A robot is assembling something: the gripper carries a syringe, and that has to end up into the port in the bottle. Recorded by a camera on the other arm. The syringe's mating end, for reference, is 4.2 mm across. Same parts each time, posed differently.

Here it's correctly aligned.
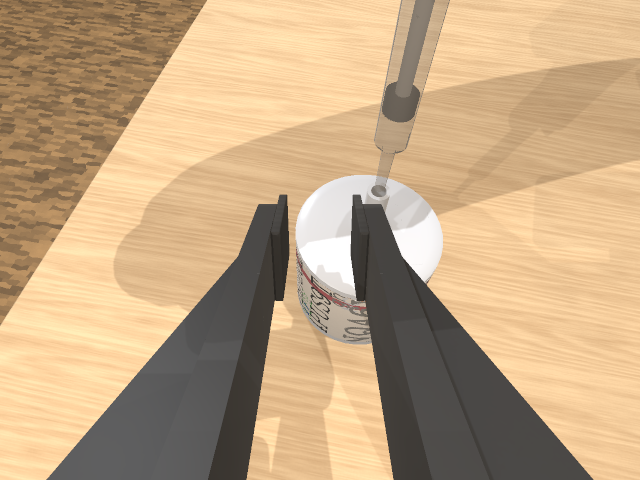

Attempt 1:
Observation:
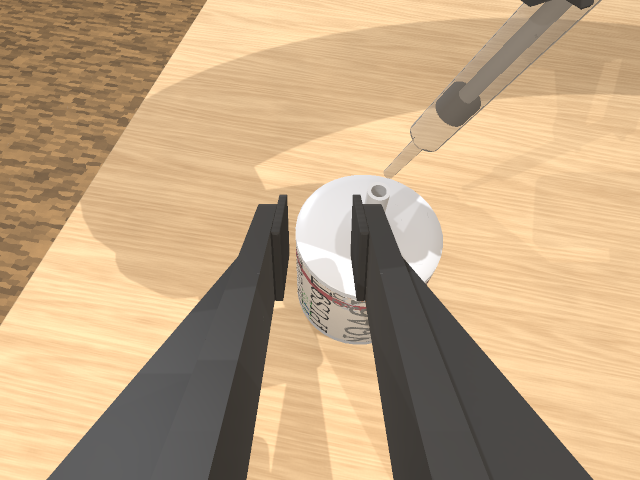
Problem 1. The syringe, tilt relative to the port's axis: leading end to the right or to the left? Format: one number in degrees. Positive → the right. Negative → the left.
-20
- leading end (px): (388,174)
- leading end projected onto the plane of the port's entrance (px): (383,190)
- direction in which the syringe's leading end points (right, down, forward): [-0.34, 0.35, 0.87]

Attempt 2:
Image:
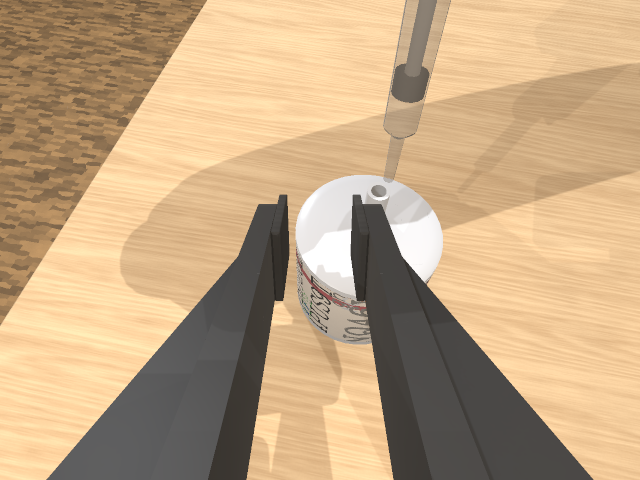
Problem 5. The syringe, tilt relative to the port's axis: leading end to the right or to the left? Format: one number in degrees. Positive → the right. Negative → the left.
2
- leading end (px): (388,179)
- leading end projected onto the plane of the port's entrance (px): (386,187)
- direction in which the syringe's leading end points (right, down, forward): [-0.03, 0.60, 0.80]

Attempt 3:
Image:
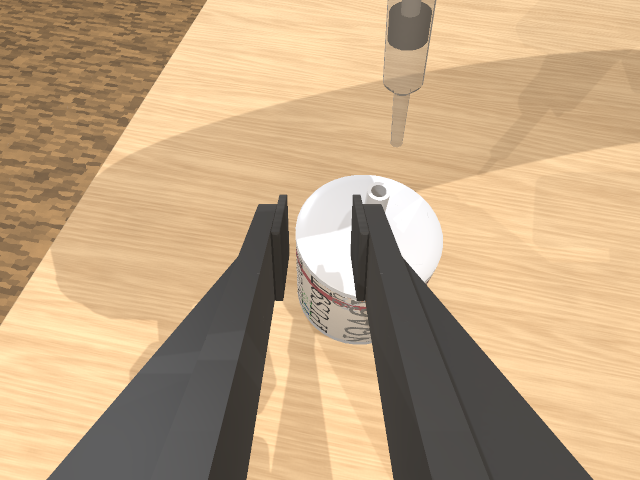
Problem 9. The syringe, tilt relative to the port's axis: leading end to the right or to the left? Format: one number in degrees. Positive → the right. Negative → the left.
6
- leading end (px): (396,143)
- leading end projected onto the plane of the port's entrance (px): (383,193)
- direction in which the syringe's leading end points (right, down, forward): [0.08, 0.52, 0.85]

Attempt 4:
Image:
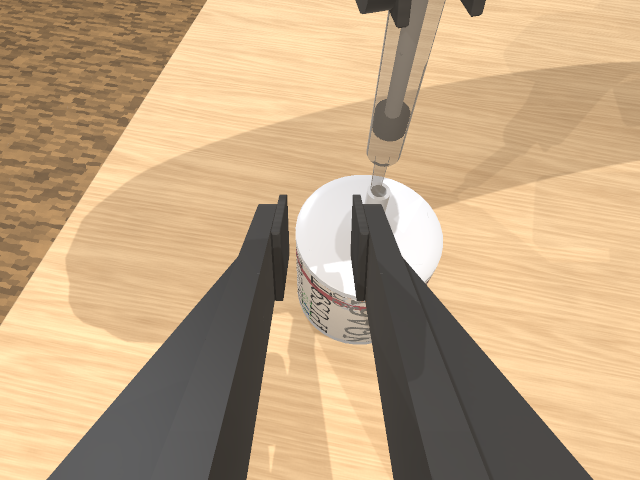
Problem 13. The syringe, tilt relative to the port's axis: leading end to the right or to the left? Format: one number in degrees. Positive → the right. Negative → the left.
0
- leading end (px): (375,189)
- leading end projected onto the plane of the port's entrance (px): (374,191)
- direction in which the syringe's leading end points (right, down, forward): [0.01, 0.39, 0.92]

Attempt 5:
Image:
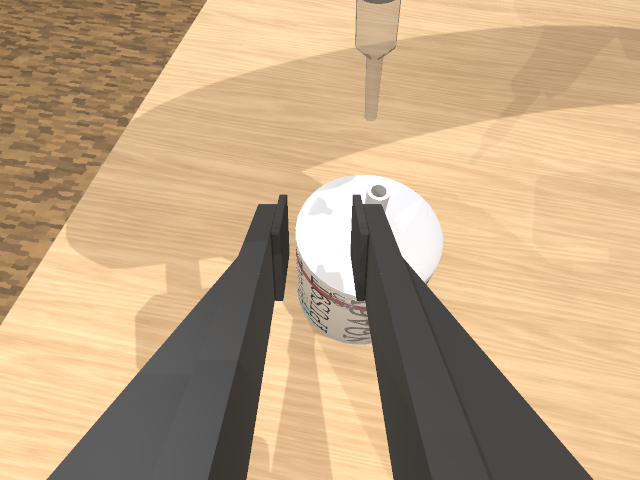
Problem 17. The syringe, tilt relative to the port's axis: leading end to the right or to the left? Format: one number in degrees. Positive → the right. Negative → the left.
5
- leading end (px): (370,117)
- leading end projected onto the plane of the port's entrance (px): (359,184)
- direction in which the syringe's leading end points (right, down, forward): [0.04, 0.59, 0.80]

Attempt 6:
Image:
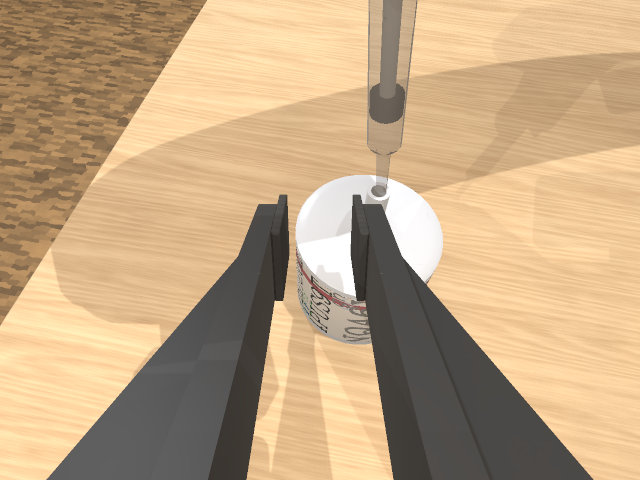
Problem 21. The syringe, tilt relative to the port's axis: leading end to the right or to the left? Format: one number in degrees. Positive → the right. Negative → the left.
7
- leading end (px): (381,188)
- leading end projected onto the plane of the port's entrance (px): (380,194)
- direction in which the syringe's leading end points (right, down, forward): [0.09, 0.52, 0.85]
